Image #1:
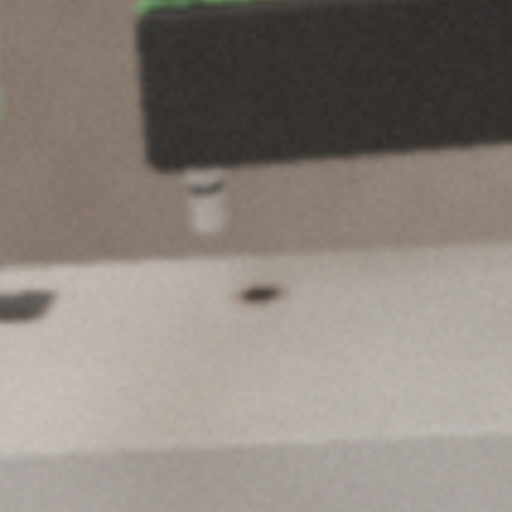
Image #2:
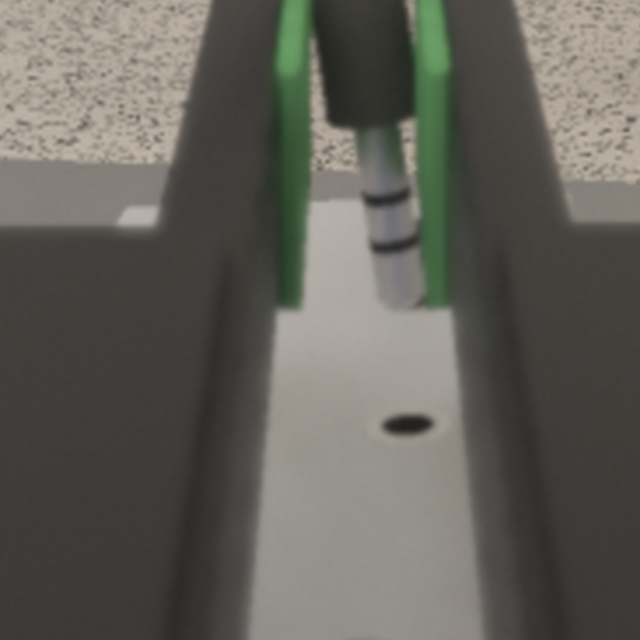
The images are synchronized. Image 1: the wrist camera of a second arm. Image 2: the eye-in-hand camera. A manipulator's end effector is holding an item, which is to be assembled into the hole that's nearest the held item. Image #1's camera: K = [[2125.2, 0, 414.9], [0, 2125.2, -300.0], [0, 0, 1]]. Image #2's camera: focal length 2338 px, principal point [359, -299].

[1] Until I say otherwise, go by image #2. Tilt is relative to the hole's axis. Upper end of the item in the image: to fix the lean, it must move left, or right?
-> right
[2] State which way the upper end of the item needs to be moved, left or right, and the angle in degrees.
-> Right, 3.9 degrees
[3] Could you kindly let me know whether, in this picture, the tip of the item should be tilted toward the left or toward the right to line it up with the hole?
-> The tip should be tilted toward the left.
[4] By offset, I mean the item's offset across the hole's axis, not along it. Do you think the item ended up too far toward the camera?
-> No
